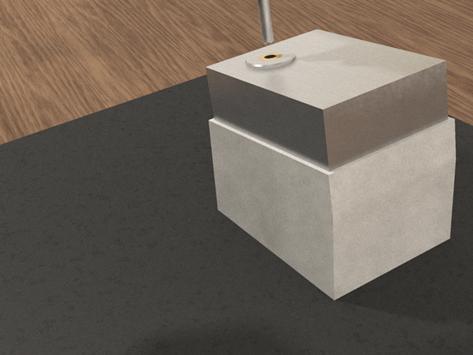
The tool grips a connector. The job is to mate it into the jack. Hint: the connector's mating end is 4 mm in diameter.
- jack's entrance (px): (270, 56)
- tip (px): (268, 42)
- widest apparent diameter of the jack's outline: 12 px
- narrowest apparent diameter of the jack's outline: 4 px
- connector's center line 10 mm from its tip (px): (264, 15)
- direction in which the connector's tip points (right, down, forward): [0.14, 0.89, 0.44]

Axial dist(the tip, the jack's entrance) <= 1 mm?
no
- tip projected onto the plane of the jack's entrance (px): (270, 56)

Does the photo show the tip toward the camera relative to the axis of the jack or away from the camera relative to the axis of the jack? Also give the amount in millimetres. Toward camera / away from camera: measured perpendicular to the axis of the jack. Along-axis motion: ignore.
away, 0.1 mm
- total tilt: 0.4°
